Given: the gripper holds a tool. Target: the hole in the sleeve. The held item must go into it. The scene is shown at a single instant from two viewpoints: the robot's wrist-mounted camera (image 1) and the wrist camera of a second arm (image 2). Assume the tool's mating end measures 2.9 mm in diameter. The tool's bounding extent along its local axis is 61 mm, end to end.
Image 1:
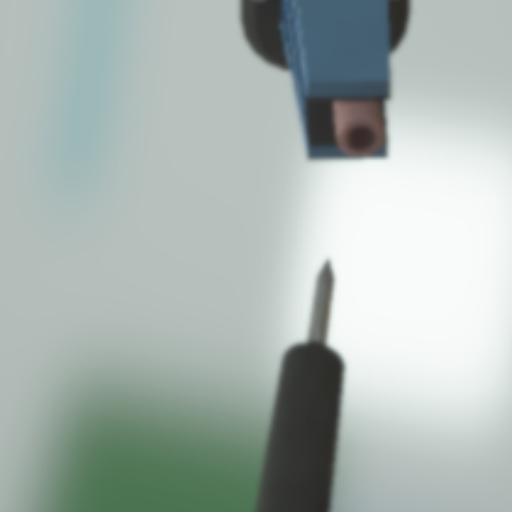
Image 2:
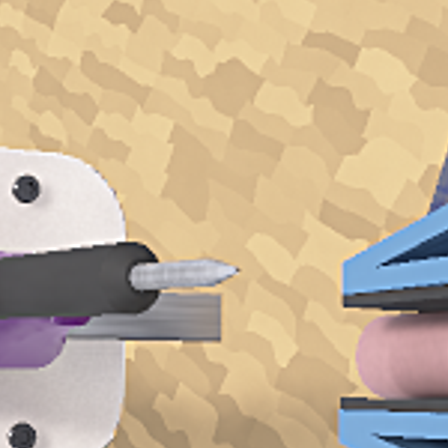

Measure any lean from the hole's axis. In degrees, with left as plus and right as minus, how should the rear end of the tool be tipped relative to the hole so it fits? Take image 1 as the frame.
-8°

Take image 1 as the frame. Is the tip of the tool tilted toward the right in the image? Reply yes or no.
yes

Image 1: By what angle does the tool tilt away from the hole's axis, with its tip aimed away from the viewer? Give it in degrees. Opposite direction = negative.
-1

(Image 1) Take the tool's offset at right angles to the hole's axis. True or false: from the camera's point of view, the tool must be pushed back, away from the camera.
False

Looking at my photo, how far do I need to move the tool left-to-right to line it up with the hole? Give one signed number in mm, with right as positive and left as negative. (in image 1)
+6.5 mm

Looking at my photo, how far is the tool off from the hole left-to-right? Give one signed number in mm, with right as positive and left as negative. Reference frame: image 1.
-6.5 mm
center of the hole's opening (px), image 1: (361, 138)
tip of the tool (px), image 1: (328, 257)
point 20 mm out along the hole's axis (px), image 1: (371, 219)
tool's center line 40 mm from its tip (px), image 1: (294, 502)
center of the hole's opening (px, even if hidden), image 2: (387, 356)
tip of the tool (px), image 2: (238, 270)
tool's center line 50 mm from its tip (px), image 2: (15, 287)
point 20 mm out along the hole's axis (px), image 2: (274, 360)
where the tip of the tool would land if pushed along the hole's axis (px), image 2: (335, 254)
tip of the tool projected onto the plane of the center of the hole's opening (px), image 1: (323, 184)
